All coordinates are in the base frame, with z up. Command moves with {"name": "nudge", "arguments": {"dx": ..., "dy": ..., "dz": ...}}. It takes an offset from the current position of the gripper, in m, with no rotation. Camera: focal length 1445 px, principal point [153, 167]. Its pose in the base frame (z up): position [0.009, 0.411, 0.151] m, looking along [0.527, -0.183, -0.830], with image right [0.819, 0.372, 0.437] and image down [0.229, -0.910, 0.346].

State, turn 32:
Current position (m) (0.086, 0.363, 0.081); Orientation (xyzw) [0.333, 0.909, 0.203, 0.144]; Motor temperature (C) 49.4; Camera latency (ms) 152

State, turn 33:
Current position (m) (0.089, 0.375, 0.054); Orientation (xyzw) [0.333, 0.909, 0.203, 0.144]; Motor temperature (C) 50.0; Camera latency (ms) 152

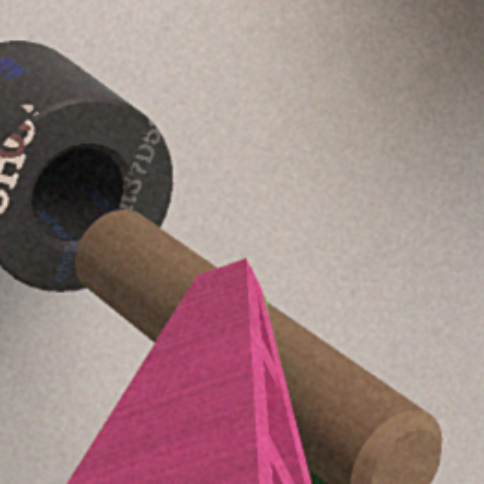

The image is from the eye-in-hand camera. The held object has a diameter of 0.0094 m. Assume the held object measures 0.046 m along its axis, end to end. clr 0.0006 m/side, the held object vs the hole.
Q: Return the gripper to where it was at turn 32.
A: {"name": "nudge", "arguments": {"dx": -0.003, "dy": -0.012, "dz": 0.027}}
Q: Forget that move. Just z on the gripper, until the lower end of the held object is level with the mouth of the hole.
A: {"name": "nudge", "arguments": {"dx": 0.000, "dy": 0.000, "dz": -0.006}}
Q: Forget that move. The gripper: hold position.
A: {"name": "nudge", "arguments": {"dx": 0.000, "dy": 0.000, "dz": 0.000}}
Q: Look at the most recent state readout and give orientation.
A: [0.333, 0.909, 0.203, 0.144]
